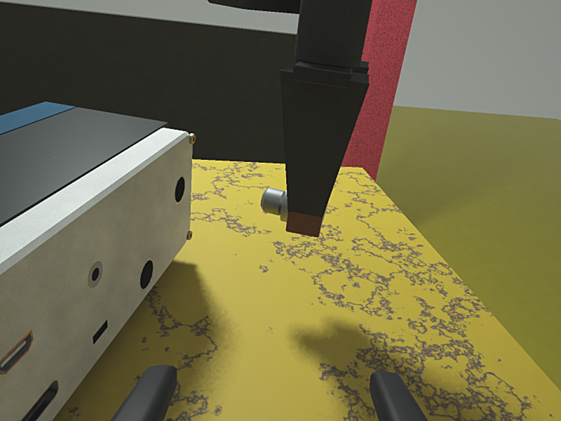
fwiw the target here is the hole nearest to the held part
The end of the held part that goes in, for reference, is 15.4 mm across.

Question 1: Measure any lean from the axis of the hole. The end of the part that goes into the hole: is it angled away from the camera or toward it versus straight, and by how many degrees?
Away from the camera, 5.3°
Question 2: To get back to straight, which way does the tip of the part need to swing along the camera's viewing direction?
Toward the camera
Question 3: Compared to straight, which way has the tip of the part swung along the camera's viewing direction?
Away from the camera
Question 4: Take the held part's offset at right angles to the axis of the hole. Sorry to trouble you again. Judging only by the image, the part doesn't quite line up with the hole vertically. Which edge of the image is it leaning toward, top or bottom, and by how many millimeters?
Top, 4 mm
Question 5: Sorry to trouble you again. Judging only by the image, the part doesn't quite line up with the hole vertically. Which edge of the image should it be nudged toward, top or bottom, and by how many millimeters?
Bottom, 4 mm
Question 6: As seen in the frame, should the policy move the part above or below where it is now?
Below
